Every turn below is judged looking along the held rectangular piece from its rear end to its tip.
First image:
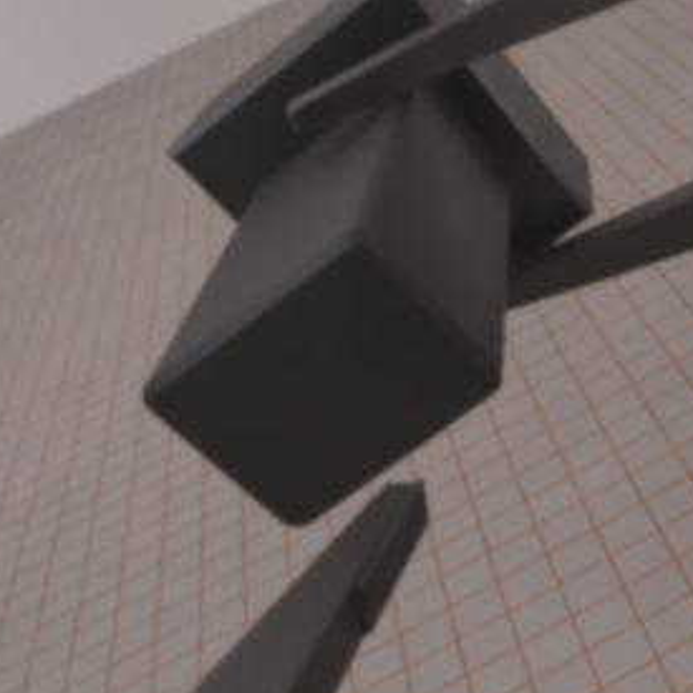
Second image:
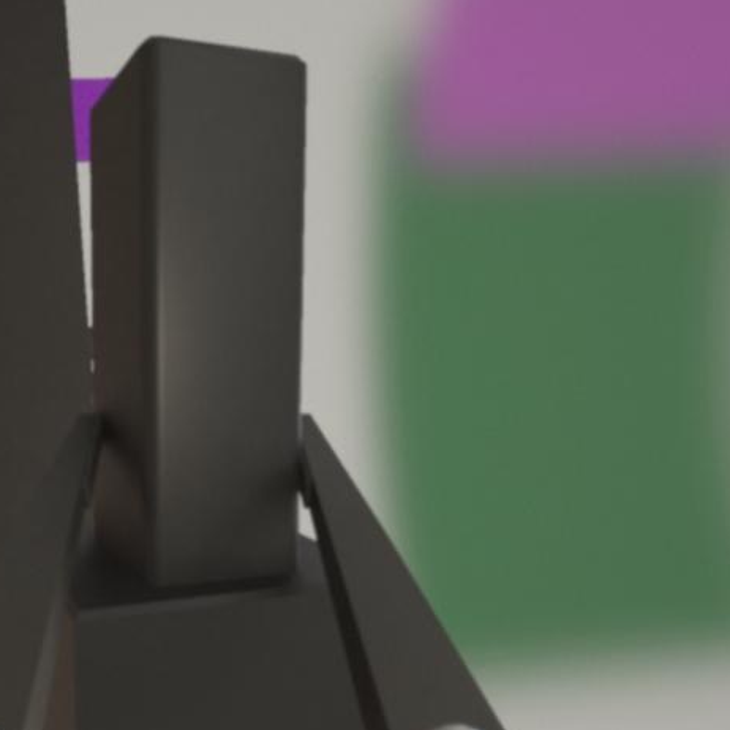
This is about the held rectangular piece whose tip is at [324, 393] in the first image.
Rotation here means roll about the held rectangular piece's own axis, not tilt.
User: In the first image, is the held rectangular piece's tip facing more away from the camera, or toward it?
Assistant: Toward

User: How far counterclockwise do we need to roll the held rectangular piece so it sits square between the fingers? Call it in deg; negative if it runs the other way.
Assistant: 20
